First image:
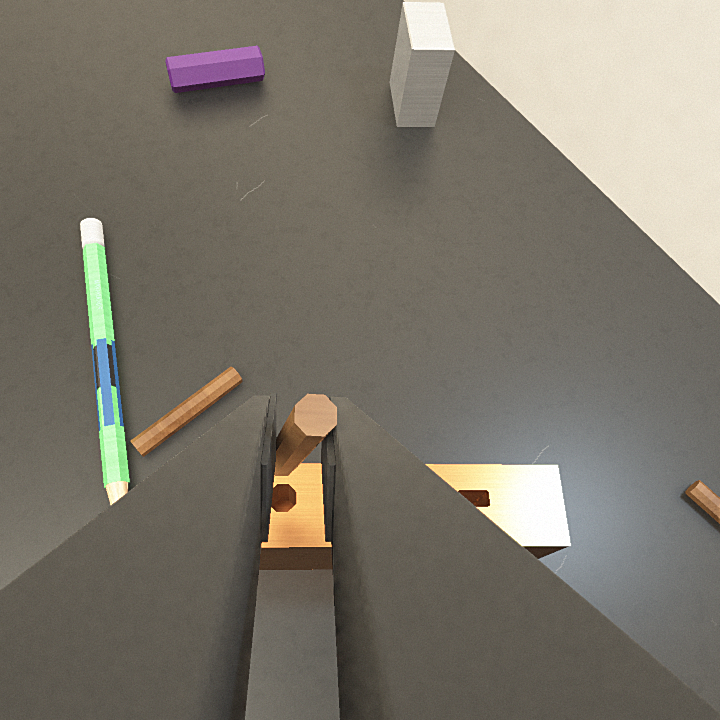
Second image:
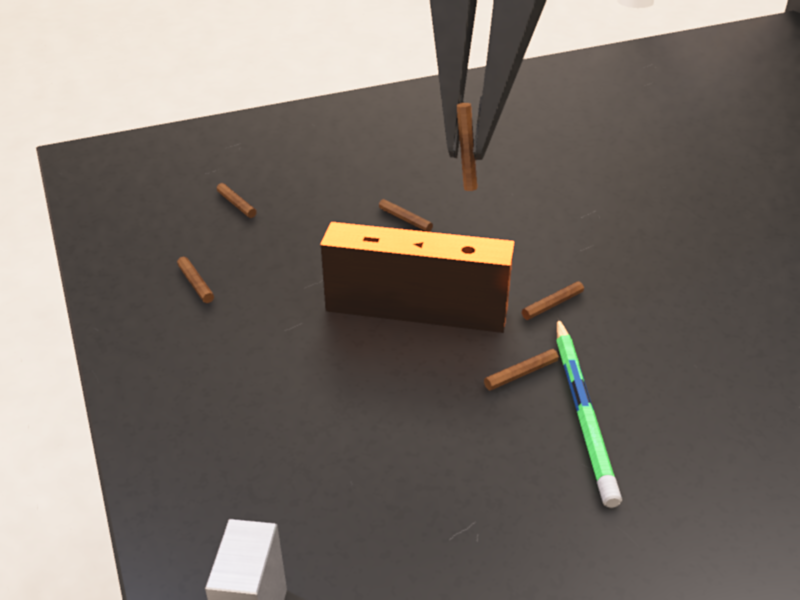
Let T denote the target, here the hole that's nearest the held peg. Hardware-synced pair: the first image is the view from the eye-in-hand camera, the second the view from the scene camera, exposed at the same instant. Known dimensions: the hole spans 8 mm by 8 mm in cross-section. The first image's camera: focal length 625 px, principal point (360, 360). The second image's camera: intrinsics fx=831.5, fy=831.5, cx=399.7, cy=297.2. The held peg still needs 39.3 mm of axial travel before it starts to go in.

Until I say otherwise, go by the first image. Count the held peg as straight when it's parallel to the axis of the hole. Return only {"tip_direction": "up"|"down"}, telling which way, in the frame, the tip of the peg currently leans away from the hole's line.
{"tip_direction": "up"}
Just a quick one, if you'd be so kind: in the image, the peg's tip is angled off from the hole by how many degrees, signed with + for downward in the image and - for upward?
-7°
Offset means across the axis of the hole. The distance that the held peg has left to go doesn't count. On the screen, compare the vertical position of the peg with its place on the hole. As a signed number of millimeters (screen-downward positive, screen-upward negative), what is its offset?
+0.6 mm
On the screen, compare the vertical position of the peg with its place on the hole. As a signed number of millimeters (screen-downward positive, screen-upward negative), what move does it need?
-0.6 mm
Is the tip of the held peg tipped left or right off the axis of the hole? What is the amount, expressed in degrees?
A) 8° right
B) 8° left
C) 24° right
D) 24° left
B
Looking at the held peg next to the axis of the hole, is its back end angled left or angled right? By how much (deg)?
right, 8°
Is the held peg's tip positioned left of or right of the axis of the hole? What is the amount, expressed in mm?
right, 0.6 mm
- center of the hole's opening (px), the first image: (282, 497)
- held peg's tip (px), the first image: (282, 460)
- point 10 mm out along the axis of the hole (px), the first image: (281, 489)
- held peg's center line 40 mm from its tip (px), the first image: (310, 422)
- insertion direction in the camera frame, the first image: [-0.09, 0.43, 0.90]
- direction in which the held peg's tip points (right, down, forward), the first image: [-0.24, 0.31, 0.92]
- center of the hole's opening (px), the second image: (468, 250)
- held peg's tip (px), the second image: (470, 188)
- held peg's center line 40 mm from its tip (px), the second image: (464, 115)
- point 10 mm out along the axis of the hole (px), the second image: (469, 235)
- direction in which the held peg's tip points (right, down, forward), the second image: [0.12, 0.87, 0.48]
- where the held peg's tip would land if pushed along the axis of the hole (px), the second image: (467, 249)
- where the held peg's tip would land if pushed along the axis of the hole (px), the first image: (284, 500)
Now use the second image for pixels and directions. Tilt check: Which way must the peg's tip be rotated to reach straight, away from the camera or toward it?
The tip must be rotated 8° away from the camera.
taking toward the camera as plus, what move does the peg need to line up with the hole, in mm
+0.7 mm
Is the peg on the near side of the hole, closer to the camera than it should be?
No
